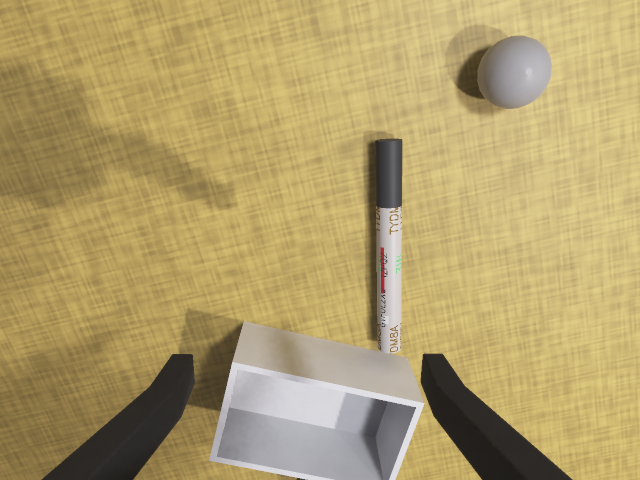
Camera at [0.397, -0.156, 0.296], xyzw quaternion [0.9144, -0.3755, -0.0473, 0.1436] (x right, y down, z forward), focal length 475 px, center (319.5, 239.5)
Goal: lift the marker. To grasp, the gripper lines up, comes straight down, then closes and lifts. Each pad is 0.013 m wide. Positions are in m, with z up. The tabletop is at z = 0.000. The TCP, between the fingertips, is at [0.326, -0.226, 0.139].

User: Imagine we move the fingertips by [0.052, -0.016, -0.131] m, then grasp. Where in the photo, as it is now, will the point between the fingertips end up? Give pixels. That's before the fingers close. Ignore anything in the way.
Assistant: [385, 217]

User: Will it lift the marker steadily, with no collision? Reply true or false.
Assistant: true
